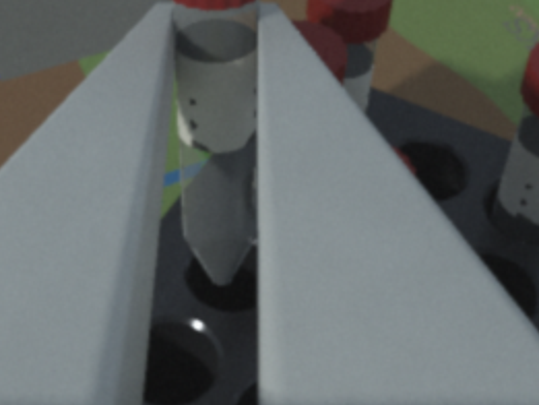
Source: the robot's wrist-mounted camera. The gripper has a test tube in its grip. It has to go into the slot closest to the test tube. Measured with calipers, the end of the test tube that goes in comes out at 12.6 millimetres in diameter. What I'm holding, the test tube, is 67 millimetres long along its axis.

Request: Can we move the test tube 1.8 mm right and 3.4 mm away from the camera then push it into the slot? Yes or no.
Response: No. Tilt the test tube's tail end 3.5 degrees right and 8.0 degrees toward the camera, pivoting on its tip. Then make that move, and push it straight in.
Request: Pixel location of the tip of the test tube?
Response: (221, 278)
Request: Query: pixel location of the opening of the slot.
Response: (232, 271)
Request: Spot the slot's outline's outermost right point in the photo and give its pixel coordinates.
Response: (276, 274)
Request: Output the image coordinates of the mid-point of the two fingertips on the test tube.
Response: (217, 25)
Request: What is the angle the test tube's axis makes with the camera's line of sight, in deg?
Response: 45.6
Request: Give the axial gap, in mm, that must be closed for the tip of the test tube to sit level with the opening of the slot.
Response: 2.2 mm
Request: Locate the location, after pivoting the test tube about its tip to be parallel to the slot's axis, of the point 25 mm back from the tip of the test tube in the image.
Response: (227, 181)
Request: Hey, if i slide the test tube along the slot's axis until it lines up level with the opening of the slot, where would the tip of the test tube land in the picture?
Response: (221, 286)
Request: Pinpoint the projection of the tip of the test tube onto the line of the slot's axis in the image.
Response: (232, 263)
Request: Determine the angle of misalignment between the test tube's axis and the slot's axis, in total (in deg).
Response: 8.7
